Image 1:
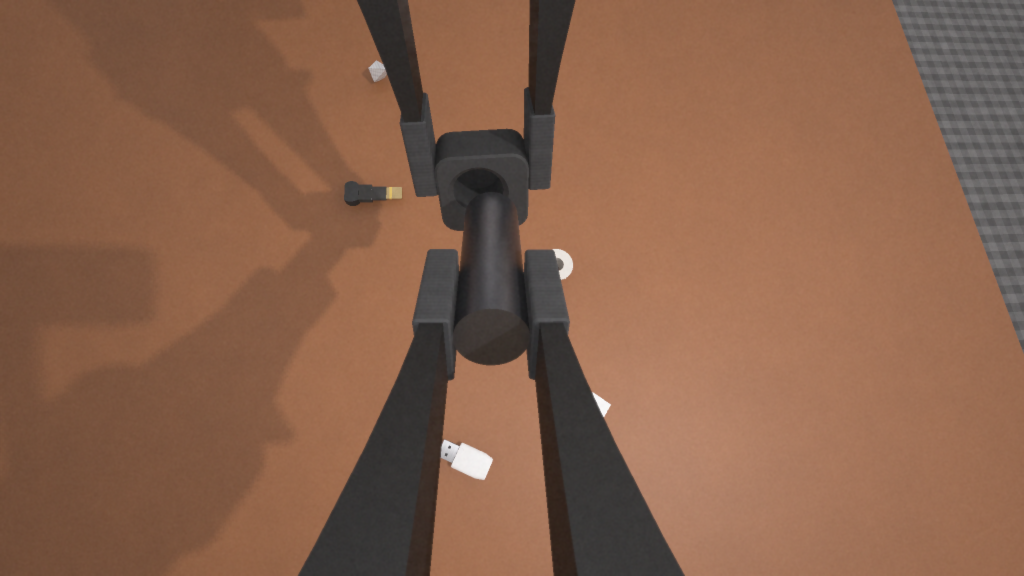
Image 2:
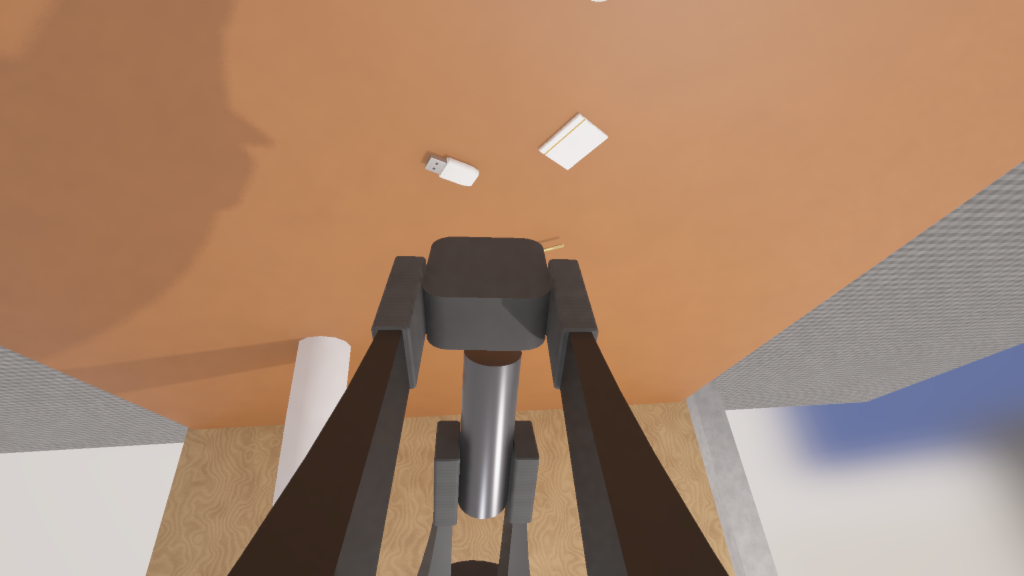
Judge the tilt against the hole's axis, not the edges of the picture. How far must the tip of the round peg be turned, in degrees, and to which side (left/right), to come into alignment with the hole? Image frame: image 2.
2 degrees, left
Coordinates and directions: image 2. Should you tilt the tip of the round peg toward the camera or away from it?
toward
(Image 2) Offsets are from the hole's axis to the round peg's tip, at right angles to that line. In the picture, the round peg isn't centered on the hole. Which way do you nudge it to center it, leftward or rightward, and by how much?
Leftward, 4.2 mm
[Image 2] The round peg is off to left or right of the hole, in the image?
Right
